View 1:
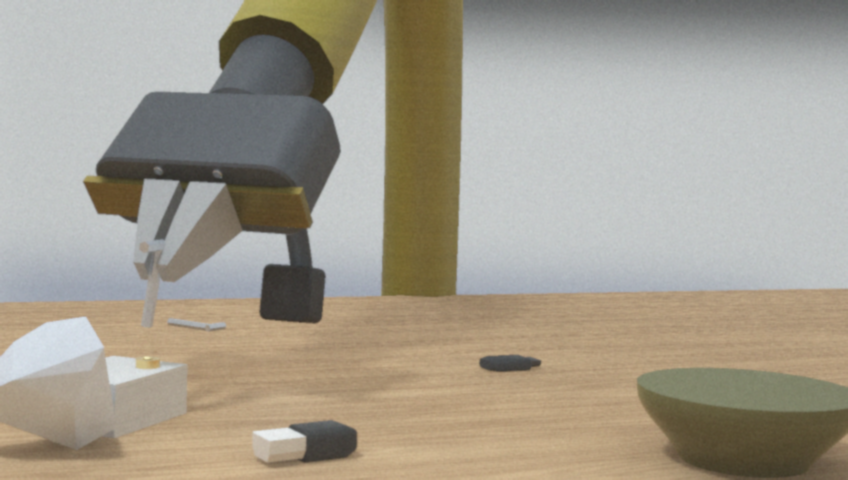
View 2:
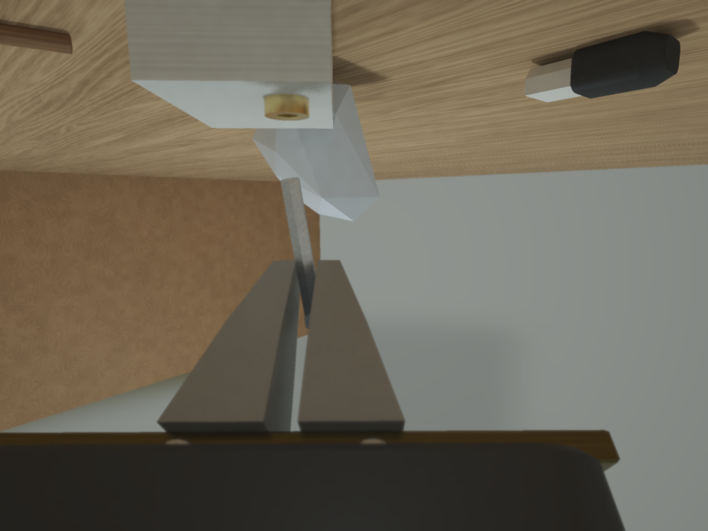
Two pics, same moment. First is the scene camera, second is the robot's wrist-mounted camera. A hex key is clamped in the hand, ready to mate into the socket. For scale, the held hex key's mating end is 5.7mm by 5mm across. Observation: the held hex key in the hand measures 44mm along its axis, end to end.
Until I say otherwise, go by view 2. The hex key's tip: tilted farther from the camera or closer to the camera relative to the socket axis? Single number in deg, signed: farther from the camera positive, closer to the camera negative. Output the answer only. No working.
2

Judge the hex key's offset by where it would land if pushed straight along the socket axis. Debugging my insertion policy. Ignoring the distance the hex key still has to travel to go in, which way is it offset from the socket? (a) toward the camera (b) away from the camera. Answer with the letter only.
b

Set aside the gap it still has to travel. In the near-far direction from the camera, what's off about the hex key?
It's too far from the camera.

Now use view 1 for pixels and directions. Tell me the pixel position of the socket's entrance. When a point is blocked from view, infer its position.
(147, 358)

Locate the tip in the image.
(146, 326)

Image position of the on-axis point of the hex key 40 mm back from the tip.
(159, 247)

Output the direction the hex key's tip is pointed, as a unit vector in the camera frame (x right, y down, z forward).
[-0.18, 0.98, 0.12]

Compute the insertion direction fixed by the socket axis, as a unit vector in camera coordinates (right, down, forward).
[-0.04, 1.00, 0.07]

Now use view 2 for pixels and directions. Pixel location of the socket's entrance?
(287, 116)

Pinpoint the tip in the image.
(289, 178)

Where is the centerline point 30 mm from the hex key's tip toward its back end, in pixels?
(308, 282)

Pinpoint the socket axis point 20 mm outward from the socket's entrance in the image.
(289, 191)

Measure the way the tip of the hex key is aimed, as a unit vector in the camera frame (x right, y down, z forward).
[-0.15, -0.98, -0.15]

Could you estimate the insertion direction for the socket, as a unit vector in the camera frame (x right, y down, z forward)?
[0.00, -0.99, -0.15]

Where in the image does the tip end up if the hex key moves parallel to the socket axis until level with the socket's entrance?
(288, 117)

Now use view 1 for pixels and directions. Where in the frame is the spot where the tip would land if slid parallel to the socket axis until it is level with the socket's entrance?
(146, 359)

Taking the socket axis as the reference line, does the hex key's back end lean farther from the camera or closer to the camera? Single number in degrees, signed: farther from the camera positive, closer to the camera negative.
-4

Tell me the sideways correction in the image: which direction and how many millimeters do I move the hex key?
Right, 1 mm
